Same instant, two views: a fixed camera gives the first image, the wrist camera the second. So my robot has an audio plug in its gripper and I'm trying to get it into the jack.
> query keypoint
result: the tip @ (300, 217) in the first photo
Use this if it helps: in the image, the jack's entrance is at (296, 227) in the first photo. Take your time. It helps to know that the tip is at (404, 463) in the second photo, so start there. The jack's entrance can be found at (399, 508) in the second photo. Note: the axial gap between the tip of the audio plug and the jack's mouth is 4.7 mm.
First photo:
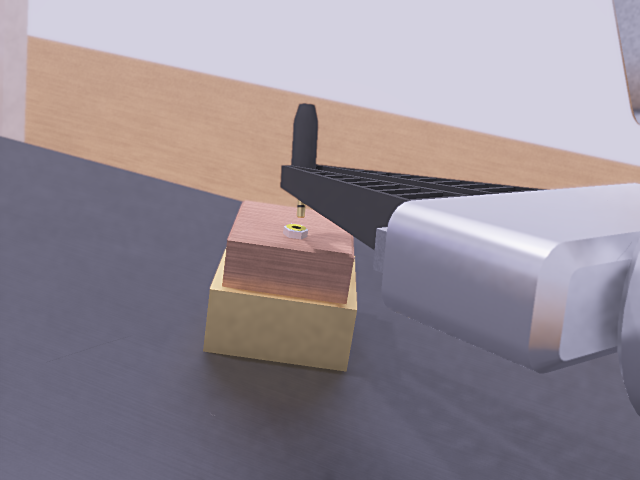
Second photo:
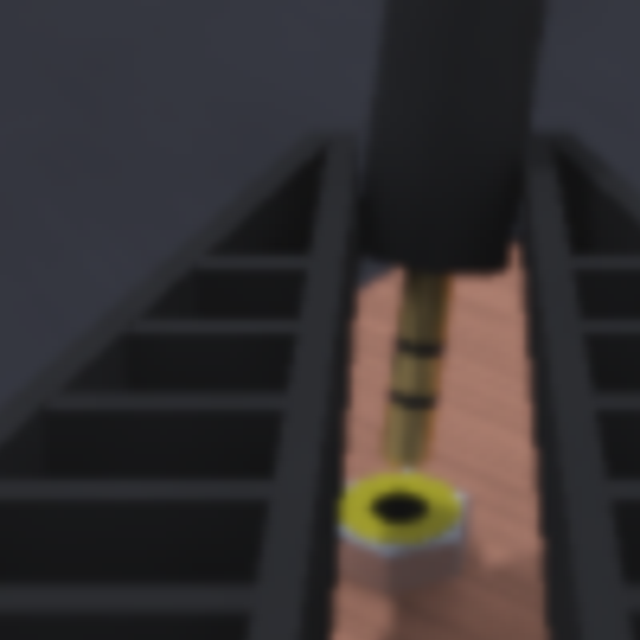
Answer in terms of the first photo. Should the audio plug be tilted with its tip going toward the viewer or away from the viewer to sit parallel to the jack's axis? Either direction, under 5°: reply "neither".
away

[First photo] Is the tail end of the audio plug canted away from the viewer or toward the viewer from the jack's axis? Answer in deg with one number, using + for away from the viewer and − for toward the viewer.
19

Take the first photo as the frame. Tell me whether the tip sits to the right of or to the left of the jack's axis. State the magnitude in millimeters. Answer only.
right, 1 mm

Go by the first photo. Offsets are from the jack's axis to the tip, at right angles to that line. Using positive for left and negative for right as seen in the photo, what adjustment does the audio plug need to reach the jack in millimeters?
+1 mm

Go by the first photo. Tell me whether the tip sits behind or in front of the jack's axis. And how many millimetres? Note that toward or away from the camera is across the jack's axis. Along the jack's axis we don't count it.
in front, 1 mm

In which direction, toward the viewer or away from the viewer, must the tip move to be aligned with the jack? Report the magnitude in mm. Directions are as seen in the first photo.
away, 1 mm
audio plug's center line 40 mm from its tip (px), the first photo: (306, 120)
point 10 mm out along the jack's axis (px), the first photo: (299, 204)
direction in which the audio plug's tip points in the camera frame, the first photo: [-0.06, 1.00, 0.00]
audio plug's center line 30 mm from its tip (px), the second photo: (464, 17)
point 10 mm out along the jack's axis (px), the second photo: (398, 383)
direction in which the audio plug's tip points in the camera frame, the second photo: [-0.13, 0.98, 0.16]
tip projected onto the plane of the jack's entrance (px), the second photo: (404, 521)
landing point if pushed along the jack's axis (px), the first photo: (299, 228)

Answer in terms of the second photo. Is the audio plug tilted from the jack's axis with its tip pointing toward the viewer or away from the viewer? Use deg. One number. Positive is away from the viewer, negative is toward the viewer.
-18
